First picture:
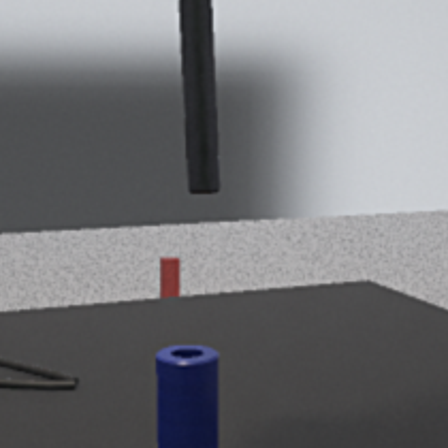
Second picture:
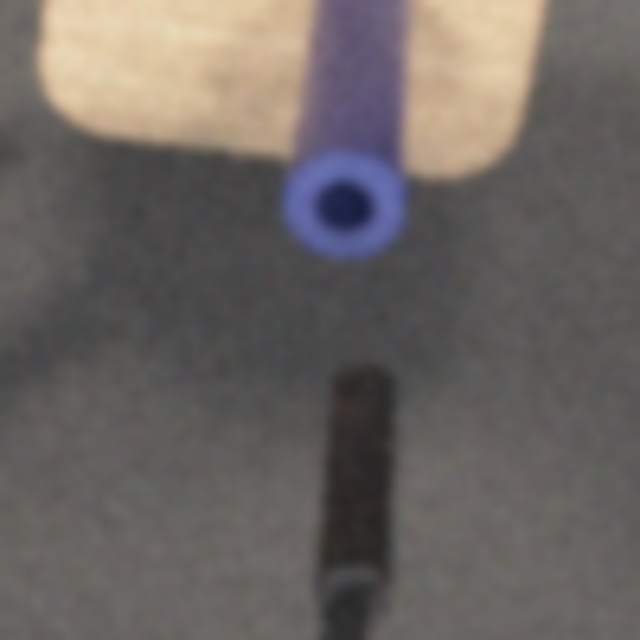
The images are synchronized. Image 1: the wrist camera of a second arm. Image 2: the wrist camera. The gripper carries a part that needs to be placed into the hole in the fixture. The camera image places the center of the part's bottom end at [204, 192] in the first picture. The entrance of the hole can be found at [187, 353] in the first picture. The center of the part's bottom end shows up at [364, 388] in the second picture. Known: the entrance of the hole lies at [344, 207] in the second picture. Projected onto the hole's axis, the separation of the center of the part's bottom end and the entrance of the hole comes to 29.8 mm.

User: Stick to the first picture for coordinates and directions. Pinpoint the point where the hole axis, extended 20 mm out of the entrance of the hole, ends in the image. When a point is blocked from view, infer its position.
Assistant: [186, 247]
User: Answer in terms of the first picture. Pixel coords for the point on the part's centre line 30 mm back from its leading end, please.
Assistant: [196, 22]
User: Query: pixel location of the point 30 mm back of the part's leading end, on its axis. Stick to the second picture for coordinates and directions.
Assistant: [353, 572]
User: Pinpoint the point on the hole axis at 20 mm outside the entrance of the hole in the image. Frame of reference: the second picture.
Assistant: [336, 304]
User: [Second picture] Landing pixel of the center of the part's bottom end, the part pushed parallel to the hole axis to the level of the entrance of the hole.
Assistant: [373, 235]
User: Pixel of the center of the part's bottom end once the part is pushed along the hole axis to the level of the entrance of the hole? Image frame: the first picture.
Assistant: [204, 348]
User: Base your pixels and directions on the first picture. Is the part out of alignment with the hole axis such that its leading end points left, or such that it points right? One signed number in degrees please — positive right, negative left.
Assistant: 2
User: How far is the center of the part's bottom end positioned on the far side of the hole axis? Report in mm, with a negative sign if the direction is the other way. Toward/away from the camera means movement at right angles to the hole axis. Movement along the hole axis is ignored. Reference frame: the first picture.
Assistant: 2.7
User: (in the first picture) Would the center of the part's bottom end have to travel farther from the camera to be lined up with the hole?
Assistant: no
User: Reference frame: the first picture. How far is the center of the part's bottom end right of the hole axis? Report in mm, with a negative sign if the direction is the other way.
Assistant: 3.3
